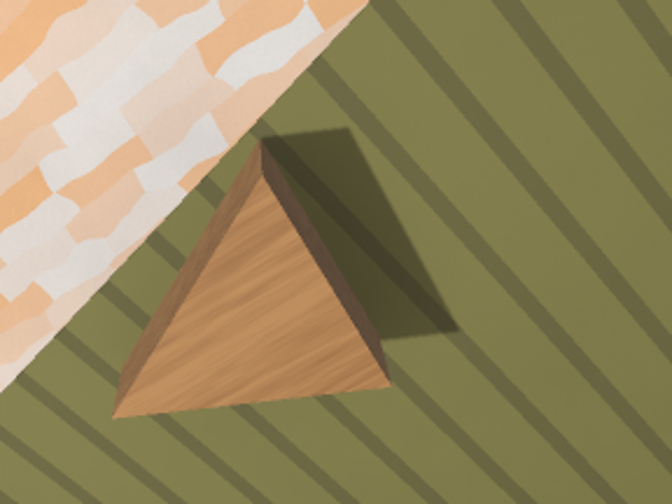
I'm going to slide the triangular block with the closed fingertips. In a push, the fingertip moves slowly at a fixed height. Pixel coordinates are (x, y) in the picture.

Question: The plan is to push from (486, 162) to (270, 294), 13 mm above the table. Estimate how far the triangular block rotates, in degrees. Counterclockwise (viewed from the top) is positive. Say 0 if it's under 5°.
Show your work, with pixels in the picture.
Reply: In the picture, it goes mostly left.
The center of mass is at (252, 309). Projected to the push's height, it's at (252, 303).
The push's line passes through the center of mass.
Pushing left, through the center of mass, slides it with almost no turn.
Answer: 0
